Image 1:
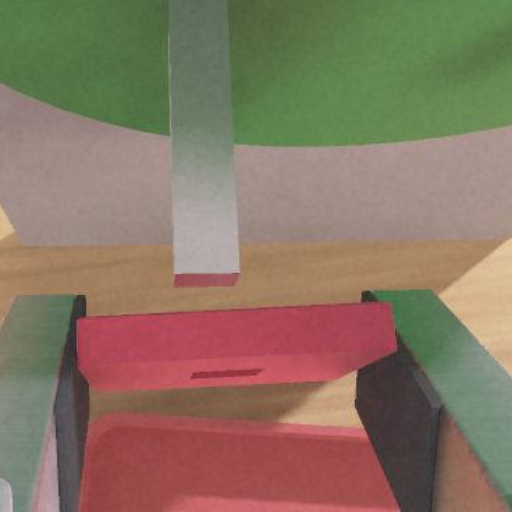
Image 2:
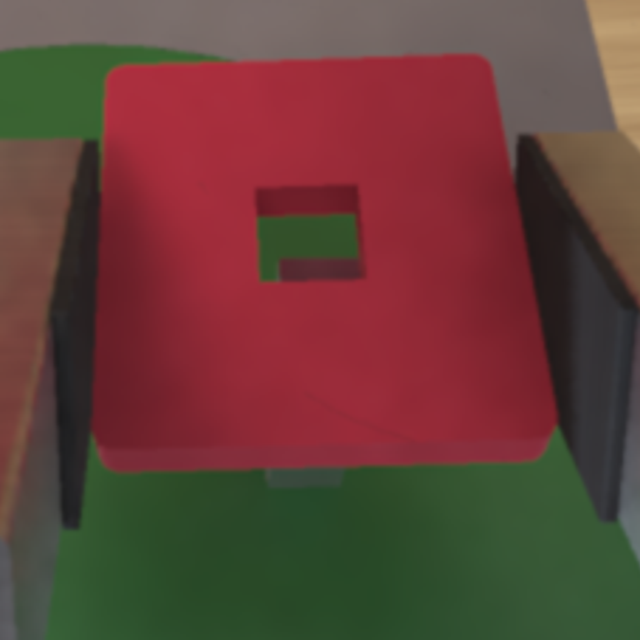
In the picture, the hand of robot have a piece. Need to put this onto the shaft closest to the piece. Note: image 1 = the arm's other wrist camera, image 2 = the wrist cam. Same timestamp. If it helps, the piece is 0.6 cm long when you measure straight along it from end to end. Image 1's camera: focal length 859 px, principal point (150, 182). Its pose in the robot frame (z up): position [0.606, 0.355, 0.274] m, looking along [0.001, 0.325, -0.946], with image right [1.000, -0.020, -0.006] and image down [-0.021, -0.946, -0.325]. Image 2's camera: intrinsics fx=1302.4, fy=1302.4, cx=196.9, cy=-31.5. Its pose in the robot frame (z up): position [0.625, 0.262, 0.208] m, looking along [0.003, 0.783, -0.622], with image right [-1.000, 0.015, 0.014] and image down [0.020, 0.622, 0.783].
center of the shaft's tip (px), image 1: (205, 280)
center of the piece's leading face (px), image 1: (222, 332)
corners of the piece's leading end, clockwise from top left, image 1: (74, 316), (394, 300), (331, 343), (95, 356)
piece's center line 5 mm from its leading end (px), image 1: (225, 368)
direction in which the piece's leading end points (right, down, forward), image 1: [-0.05, -0.95, 0.31]
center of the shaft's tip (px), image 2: (326, 300)
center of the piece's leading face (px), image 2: (308, 261)
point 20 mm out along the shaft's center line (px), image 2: (343, 201)
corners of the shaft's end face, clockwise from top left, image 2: (278, 258), (368, 257), (376, 343), (283, 344)
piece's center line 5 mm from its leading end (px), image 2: (309, 235)
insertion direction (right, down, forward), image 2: [0.01, 0.62, 0.78]
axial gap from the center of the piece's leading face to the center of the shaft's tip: 7.3 mm
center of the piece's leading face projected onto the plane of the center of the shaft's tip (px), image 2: (303, 294)
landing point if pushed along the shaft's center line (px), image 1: (220, 281)
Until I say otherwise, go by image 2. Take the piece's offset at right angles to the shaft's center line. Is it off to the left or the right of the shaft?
left
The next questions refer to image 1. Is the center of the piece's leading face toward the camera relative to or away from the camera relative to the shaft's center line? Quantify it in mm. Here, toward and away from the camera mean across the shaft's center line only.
away, 0.8 mm
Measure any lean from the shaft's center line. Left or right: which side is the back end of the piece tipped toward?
Right
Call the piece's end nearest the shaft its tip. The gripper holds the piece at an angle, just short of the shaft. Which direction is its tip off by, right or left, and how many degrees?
Left, 2 degrees
